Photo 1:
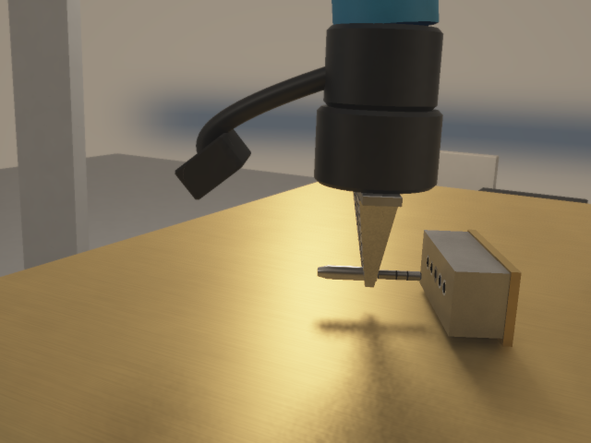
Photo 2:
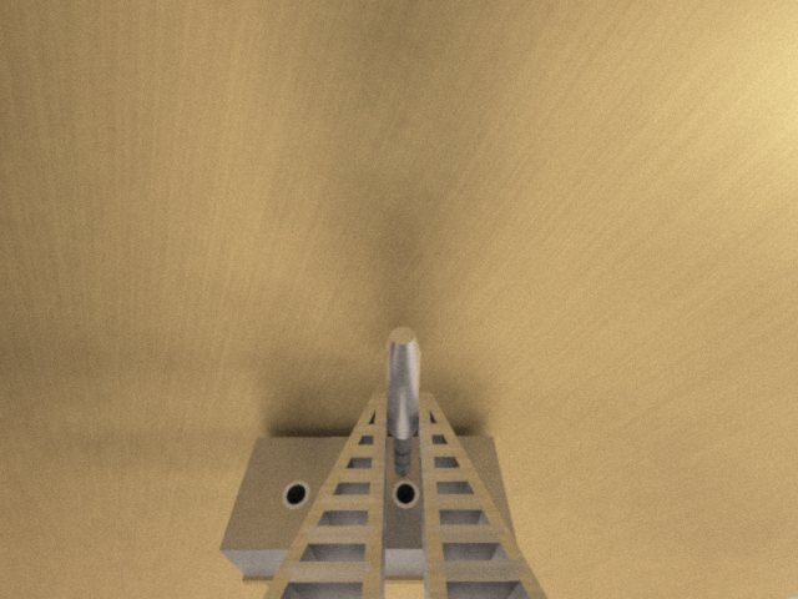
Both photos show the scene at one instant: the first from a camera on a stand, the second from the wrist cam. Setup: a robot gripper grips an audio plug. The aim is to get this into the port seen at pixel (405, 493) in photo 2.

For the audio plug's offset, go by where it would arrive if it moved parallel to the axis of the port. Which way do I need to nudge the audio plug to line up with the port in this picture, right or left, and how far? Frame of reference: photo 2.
Right, 1.0 mm
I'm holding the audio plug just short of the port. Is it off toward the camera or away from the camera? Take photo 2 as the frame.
It's off away from the camera.
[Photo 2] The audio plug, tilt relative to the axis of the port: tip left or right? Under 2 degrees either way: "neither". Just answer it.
neither
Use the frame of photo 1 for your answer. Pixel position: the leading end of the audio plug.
[420, 276]
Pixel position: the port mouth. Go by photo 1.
[431, 268]
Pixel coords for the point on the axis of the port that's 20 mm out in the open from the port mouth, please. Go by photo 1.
[402, 266]
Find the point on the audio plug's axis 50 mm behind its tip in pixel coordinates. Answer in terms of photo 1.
[347, 273]
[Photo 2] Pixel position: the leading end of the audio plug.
[402, 469]
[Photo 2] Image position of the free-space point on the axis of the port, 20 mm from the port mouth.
[405, 468]
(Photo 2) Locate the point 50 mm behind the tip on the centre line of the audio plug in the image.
[402, 386]
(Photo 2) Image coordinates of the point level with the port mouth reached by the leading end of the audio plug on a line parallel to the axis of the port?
[402, 477]
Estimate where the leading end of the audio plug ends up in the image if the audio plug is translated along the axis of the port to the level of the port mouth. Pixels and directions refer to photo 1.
[431, 276]
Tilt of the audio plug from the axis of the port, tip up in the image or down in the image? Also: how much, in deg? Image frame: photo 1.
0 degrees
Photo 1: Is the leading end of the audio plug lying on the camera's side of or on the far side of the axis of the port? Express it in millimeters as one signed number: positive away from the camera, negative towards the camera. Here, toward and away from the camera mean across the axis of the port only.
0.8
